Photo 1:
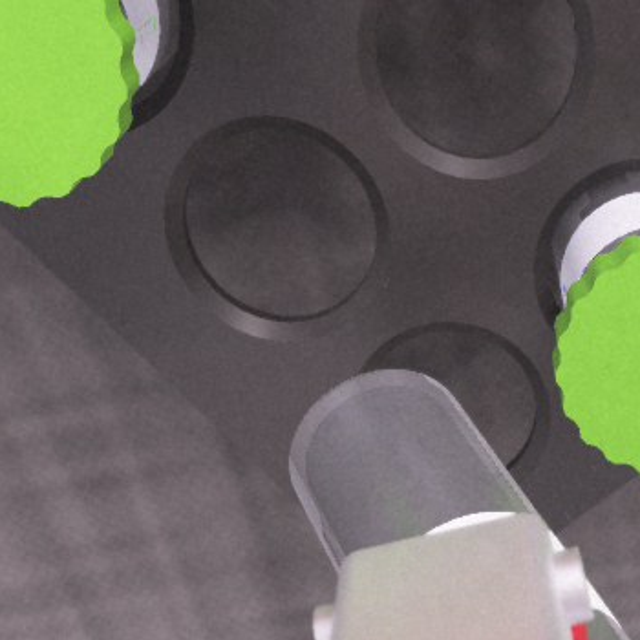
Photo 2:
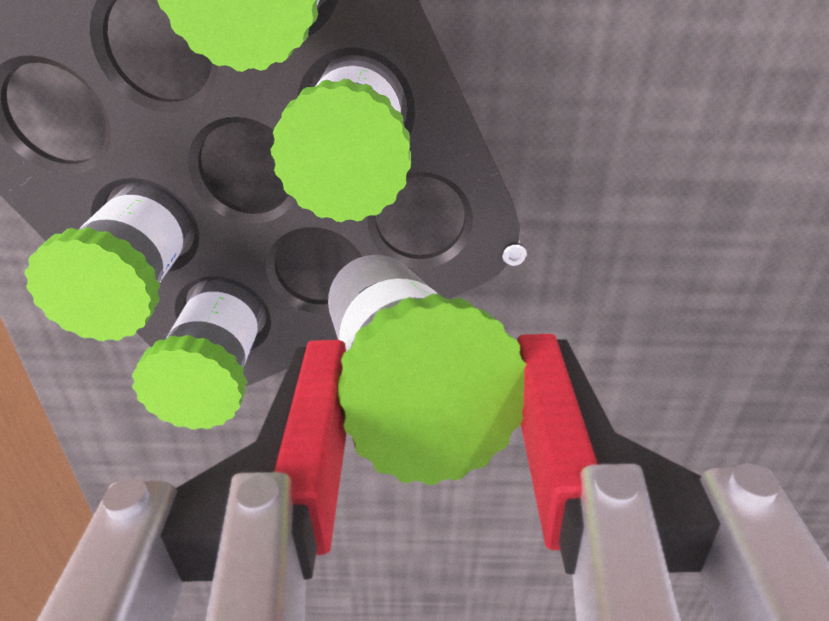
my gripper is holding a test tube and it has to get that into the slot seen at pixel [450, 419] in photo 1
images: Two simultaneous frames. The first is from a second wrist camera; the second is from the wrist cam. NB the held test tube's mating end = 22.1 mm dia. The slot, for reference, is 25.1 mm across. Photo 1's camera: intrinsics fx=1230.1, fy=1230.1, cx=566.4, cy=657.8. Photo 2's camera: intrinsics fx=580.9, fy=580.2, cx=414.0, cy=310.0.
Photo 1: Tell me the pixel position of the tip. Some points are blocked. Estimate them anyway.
[377, 447]

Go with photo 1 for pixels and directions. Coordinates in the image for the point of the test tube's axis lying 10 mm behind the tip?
[405, 494]

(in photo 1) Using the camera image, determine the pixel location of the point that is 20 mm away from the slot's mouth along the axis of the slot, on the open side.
[450, 483]

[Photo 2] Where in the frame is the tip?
[374, 299]

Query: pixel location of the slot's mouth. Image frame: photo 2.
[420, 222]

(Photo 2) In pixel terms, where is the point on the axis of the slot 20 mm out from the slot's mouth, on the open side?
[420, 258]

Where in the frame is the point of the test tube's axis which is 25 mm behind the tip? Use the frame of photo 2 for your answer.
[393, 328]

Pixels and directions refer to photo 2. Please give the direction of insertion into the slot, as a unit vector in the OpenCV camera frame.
[0.00, -0.56, 0.83]

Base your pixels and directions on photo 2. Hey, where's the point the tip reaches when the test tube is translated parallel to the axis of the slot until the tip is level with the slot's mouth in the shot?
[380, 243]

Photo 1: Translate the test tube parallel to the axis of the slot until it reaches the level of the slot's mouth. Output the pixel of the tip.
[387, 356]

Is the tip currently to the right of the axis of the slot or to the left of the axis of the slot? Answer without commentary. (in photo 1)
left

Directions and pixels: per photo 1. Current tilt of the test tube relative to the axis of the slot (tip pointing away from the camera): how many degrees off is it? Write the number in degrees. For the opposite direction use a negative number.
-7

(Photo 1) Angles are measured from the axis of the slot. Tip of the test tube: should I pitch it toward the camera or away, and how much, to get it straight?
Away, 7°

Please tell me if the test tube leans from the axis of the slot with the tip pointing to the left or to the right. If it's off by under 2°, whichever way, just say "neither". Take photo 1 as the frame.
left

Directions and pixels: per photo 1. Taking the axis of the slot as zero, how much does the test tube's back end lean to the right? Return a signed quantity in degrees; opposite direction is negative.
+22

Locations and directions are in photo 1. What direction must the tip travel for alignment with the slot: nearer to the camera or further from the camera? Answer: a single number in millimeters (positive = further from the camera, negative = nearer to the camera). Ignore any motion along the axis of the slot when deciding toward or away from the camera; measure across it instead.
+8.7

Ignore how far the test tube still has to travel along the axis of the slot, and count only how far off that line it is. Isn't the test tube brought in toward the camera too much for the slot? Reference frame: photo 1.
Yes

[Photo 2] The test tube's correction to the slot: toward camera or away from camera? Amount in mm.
Toward camera, 7.1 mm.

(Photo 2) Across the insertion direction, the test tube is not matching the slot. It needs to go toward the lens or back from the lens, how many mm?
Toward the lens, 7.1 mm.
